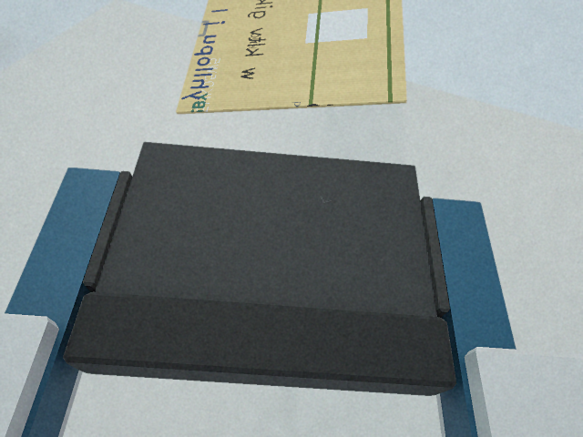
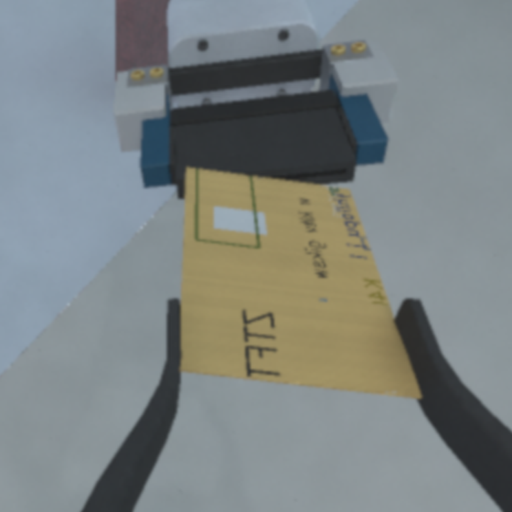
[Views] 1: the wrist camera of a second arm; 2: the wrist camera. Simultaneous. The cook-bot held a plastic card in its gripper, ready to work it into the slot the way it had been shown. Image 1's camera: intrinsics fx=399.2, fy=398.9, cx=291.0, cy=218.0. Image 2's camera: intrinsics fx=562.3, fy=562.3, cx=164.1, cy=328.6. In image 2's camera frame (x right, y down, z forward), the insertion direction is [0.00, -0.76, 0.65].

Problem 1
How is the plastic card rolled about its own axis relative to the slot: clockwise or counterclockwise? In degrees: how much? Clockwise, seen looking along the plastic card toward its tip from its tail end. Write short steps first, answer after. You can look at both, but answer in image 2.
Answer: Across its tip, its midline runs from (190,168) to (345,189)
Matched to the slot, that would run from (190,185) to (349,172)
So it's rolled about 14° clockwise
Final answer: clockwise, 14 degrees
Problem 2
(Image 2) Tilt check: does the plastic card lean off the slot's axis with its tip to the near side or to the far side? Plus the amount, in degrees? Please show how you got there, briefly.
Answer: Tip at (268,179)
50 mm back along its center line: (284,278)
If it were straight, that would be at (290,289)
The difference has a component of 11.8 px to the near side
At about 2.6 px/mm, that's 11.8 / 2.6 = 4.5 mm
Its tail end leans asin(4.5 / 50) = 5° that way, so its tip points to the far side
Final answer: far side, 5 degrees
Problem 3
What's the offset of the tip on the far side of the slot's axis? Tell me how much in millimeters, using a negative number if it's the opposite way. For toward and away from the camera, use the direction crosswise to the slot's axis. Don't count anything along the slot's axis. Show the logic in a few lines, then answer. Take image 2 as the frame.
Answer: Image 2: tip at (268,179), slot at (264,180)
Image 1: tip at (285,108), slot at (280,165)
Let g be the gap along the axis, d the offset away from image 2's camera, and s the offset to the right in image 2
s ≈ 1.3 mm
In image 2 it looks -0.2 mm out along the axis: 0.59 g + 0.81 d = -0.2
In image 1 it looks 13.1 mm out along the axis: 0.78 g - 0.62 d + 0.11 s = 13.1
Solving: g = 10.4 mm, d = -7.8 mm
Final answer: -7.8
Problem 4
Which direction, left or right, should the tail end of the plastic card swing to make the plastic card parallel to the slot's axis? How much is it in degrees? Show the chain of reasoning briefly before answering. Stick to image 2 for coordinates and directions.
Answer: Tip at (268,179)
50 mm back along its center line: (284,278)
If it were straight, that would be at (290,289)
The difference has a component of 4.4 px left
At about 3.87 px/mm, that's 4.4 / 3.87 = 1.1 mm
Its tail end leans asin(1.1 / 50) = 1° that way, so its tip points right
Final answer: right, 1 degree
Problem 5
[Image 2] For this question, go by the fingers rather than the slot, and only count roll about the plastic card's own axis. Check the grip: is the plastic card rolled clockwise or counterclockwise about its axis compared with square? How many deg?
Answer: clockwise, 7 degrees
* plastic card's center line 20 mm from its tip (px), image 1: (292,47)
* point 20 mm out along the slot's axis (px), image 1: (285,105)
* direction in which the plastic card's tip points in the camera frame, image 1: [-0.09, 0.89, -0.45]
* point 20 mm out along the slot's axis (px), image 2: (271,217)
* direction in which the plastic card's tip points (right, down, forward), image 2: [0.05, -0.71, 0.70]
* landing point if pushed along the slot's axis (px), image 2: (264,161)
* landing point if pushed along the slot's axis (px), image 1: (282,142)
